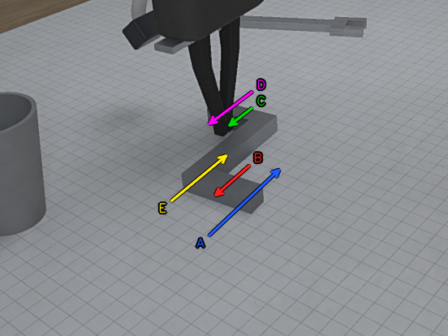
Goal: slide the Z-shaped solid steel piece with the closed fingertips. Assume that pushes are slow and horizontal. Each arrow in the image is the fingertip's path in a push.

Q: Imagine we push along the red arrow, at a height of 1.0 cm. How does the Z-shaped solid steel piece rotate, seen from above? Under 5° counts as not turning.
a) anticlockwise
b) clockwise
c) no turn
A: b
